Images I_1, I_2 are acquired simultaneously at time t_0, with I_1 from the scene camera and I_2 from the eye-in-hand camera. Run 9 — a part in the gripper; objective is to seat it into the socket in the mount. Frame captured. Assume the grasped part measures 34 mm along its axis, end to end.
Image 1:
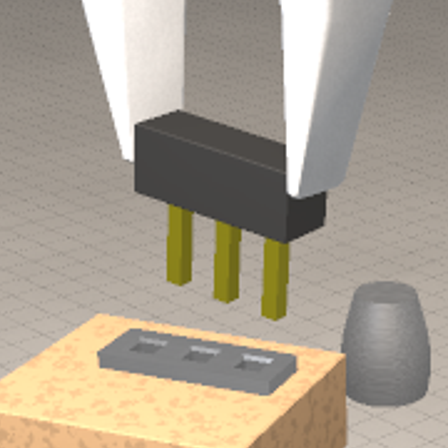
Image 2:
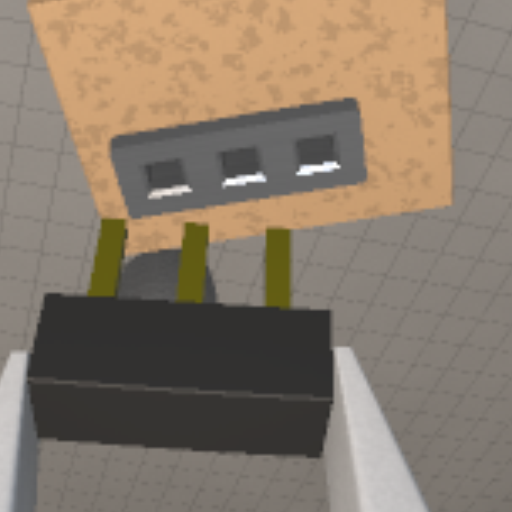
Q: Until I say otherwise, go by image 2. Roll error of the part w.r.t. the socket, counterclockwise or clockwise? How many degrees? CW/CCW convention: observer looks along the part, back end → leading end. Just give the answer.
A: 12° clockwise

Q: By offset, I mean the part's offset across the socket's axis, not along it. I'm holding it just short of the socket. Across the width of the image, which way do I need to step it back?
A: To the right.

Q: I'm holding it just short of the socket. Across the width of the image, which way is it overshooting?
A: To the left.

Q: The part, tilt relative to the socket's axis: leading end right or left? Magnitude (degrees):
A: 5° right
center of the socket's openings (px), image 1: (197, 354)
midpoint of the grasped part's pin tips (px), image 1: (225, 298)
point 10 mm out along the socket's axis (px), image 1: (195, 309)
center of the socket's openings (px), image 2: (240, 166)
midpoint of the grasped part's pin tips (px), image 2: (196, 232)
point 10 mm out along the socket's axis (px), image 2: (244, 209)
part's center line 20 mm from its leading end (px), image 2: (186, 336)
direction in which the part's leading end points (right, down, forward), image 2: [0.08, -0.70, 0.71]
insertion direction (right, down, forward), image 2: [0.00, -0.70, 0.71]
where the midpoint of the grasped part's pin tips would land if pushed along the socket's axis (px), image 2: (194, 170)
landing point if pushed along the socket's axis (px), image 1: (228, 360)

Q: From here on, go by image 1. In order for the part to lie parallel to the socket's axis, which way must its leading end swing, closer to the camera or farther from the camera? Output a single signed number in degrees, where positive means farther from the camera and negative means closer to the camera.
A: -3

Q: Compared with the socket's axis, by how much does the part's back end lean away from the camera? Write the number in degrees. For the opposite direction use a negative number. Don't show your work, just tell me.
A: -3
